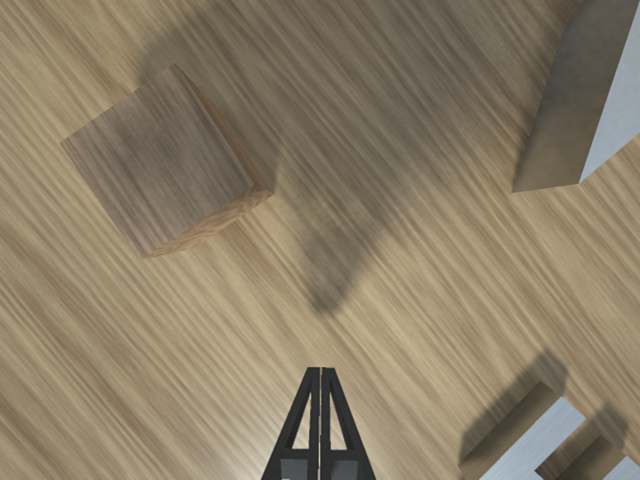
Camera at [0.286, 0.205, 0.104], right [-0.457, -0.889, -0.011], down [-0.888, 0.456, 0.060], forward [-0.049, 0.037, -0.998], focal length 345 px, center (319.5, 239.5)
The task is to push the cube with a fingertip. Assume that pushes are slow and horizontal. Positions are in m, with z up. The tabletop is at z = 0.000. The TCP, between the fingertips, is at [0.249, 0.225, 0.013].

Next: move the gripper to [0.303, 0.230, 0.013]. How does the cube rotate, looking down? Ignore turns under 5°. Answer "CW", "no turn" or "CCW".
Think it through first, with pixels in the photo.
The push goes from [320, 372] to [210, 204].
In the photo, it goes mostly up.
The center of mass is at [185, 172].
The push's line passes through the center of mass.
Pushing up, through the center of mass, slides it with almost no turn.
Answer: no turn

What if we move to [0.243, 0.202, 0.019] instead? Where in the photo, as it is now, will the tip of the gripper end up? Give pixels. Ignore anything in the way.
[413, 364]

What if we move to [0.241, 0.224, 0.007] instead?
[337, 386]
